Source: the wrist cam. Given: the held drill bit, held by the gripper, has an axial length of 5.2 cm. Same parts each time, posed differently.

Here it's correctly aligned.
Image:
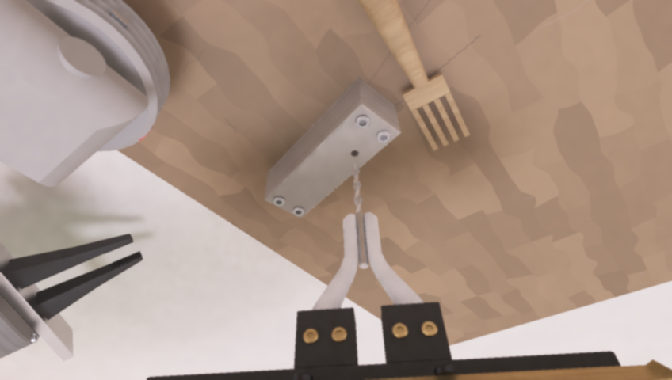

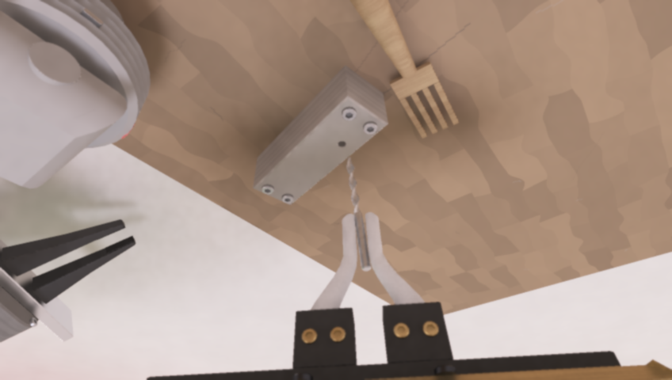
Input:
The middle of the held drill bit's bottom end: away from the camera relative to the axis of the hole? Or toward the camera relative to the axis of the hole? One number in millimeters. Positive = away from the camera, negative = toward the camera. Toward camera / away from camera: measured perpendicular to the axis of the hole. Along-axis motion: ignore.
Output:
0
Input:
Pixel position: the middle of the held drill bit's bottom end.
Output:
[349, 159]
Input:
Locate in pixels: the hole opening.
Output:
[341, 144]

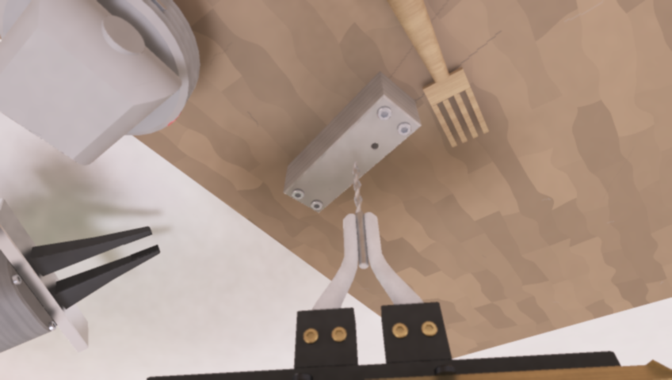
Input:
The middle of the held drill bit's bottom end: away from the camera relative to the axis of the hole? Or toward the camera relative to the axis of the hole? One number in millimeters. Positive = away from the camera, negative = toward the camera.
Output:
0
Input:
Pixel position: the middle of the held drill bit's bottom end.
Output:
[355, 163]
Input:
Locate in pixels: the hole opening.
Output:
[375, 146]

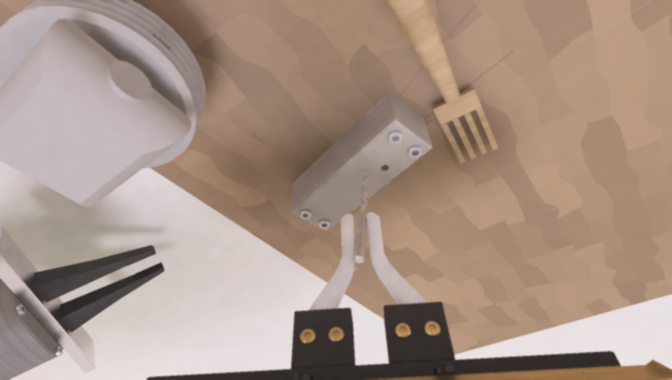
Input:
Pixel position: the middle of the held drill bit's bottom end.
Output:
[366, 172]
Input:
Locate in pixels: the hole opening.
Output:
[384, 168]

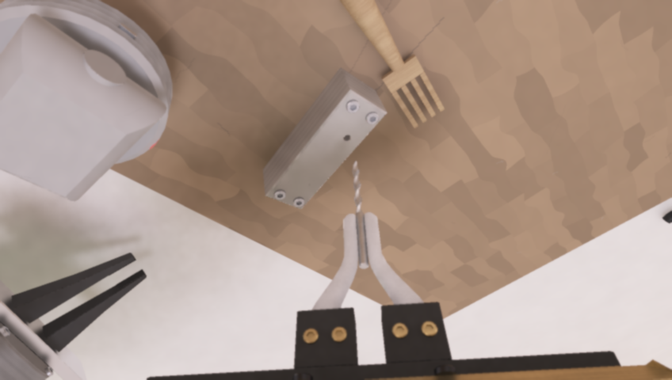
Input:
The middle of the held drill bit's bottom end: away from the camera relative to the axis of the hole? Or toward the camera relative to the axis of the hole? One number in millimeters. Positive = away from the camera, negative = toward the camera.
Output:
-3
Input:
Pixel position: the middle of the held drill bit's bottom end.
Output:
[355, 163]
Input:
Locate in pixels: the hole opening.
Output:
[347, 138]

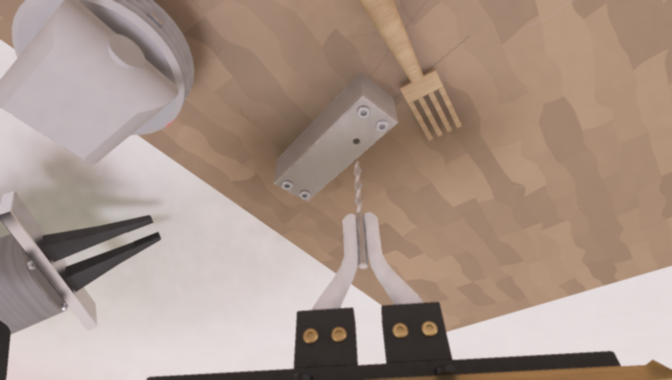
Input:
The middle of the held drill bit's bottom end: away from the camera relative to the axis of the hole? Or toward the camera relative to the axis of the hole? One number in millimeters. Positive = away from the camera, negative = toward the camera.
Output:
-8
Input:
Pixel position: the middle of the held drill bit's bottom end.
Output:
[357, 163]
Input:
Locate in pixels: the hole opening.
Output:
[356, 141]

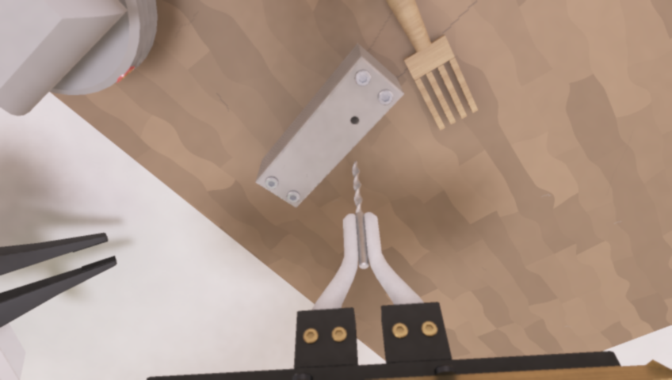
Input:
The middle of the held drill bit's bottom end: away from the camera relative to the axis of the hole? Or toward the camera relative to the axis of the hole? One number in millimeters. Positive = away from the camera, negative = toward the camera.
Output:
19
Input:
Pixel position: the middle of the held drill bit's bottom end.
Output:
[355, 163]
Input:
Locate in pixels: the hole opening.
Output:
[354, 120]

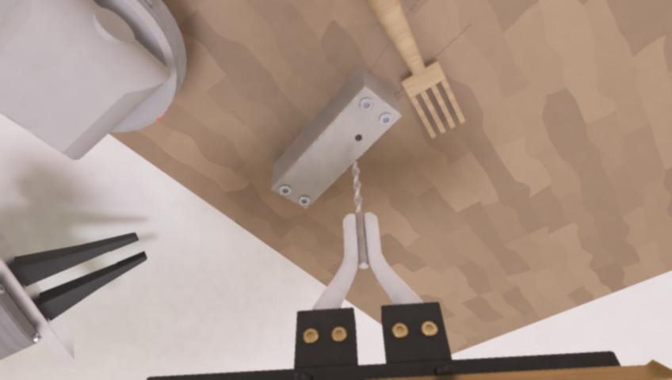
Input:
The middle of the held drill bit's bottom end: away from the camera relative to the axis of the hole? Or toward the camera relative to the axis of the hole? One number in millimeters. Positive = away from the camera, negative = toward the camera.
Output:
1
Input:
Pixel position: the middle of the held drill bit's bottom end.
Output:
[355, 163]
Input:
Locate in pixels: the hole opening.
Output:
[358, 138]
